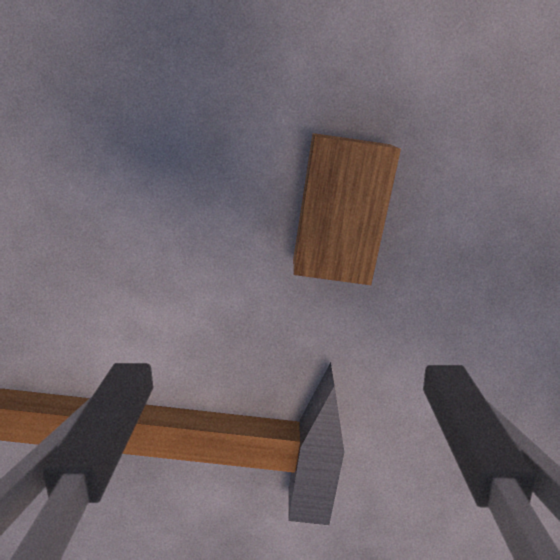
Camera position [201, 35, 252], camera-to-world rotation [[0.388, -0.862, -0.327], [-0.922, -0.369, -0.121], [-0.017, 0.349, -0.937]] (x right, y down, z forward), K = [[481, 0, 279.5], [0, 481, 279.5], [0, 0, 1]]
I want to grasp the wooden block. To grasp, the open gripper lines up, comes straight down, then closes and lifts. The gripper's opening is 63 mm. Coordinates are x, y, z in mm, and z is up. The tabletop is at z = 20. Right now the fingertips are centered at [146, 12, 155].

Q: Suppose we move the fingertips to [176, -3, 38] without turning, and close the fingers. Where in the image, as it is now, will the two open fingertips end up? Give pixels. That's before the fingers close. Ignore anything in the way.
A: [273, 192] and [415, 192]

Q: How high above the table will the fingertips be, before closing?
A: 18 mm

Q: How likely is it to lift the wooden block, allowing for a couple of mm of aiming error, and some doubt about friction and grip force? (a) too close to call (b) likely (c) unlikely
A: b

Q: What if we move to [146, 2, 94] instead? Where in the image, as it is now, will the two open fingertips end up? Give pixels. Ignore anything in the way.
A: [223, 292] and [401, 293]
